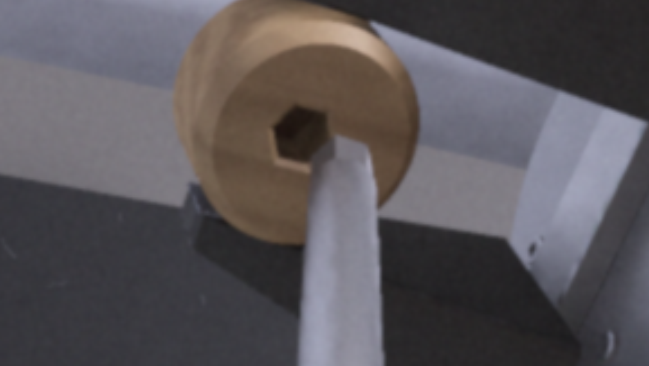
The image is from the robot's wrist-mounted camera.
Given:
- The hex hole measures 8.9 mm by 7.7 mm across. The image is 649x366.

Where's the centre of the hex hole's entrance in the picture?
[303, 137]

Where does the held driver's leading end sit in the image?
[342, 164]

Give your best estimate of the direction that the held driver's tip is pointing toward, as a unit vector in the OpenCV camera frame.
[0.05, -0.52, 0.86]

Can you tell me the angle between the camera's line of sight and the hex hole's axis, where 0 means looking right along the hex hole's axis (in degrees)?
27 deg

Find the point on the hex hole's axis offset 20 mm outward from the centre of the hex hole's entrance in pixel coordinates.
[342, 199]

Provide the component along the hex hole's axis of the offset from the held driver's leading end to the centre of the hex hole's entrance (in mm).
13.0 mm

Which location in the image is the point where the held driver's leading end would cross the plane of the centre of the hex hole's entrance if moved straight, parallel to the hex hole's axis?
[317, 126]

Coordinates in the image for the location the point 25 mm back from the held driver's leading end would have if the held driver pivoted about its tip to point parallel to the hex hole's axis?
[398, 250]

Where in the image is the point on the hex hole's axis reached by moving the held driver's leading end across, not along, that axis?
[328, 177]

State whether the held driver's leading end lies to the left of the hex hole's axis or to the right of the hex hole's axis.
Right

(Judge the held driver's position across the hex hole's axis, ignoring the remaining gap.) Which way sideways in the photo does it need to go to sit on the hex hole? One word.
left

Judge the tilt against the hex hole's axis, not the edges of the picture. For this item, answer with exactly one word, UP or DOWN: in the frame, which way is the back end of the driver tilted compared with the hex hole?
UP

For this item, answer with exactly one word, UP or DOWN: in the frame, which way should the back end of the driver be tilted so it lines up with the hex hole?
DOWN

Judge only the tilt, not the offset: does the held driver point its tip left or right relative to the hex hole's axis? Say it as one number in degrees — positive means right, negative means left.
16

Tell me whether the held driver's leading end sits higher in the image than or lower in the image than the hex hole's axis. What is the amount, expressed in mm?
Higher, 1.5 mm

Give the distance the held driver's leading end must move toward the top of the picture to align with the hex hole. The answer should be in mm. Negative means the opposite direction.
-1.5
